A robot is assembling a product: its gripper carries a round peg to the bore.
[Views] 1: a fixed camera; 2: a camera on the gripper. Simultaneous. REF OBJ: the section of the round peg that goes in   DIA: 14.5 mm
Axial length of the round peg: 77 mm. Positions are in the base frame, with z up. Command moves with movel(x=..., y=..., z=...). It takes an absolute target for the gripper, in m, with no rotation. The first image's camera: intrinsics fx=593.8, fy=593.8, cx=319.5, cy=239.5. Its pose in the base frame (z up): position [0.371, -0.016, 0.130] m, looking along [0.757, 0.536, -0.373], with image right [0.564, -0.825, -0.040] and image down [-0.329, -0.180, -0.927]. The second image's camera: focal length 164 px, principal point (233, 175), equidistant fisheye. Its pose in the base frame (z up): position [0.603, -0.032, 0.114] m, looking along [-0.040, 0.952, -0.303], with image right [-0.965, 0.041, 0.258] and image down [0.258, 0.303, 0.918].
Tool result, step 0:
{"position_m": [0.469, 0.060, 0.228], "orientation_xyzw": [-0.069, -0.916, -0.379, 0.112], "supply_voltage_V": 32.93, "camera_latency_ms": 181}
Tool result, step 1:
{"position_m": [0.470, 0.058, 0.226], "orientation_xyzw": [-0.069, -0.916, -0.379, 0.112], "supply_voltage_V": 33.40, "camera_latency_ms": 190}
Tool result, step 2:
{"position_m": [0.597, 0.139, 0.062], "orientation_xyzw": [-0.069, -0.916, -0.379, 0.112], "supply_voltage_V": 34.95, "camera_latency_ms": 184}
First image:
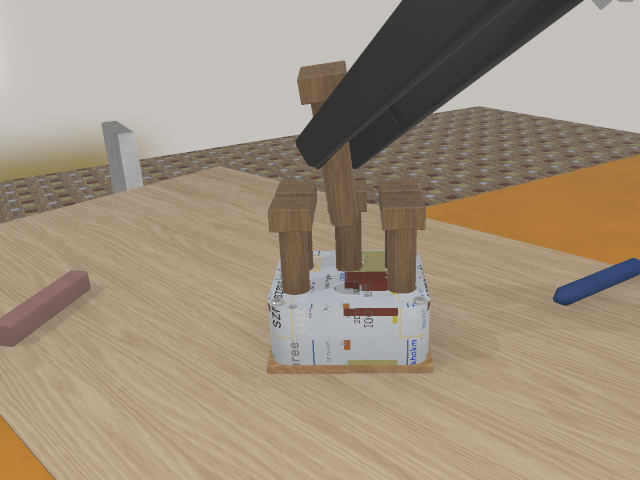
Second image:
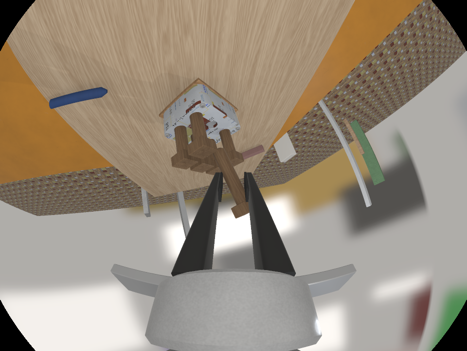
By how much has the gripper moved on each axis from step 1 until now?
[0.127, 0.081, -0.164]
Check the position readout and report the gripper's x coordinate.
0.597 m
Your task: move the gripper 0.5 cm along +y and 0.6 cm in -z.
movel(x=0.597, y=0.144, z=0.056)
